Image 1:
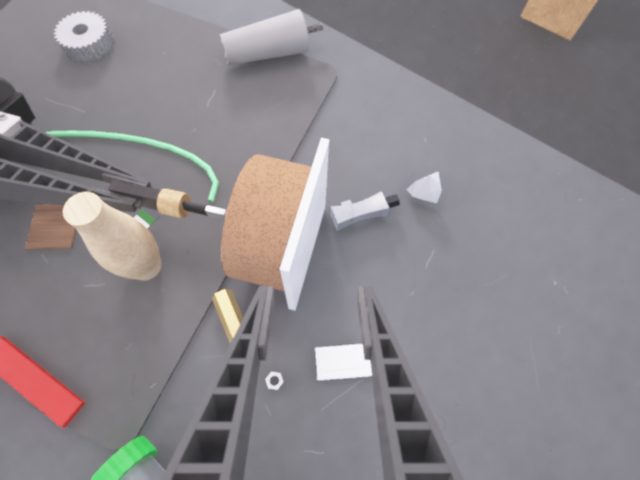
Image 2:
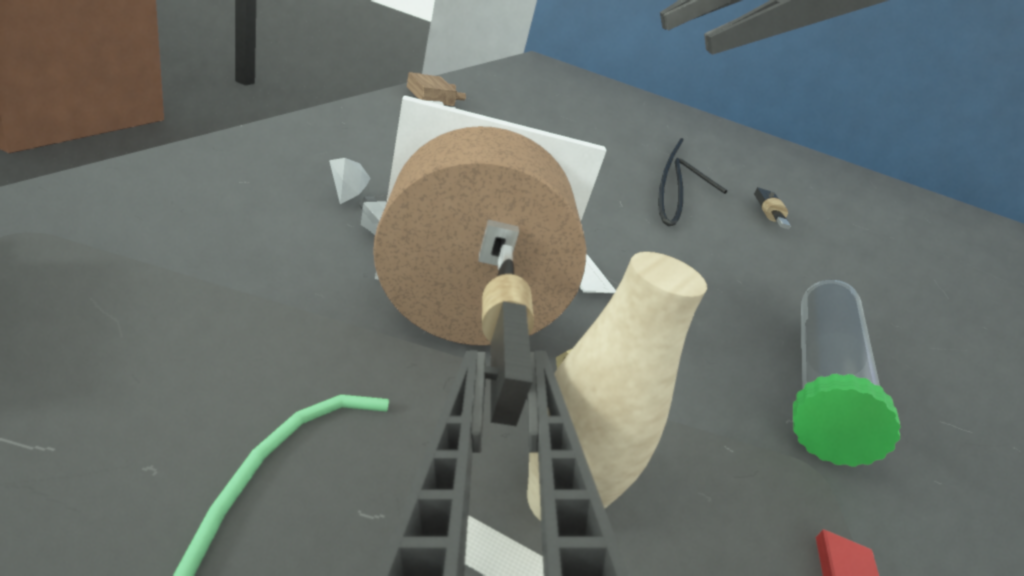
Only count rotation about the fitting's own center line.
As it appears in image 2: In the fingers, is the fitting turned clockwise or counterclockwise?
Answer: clockwise
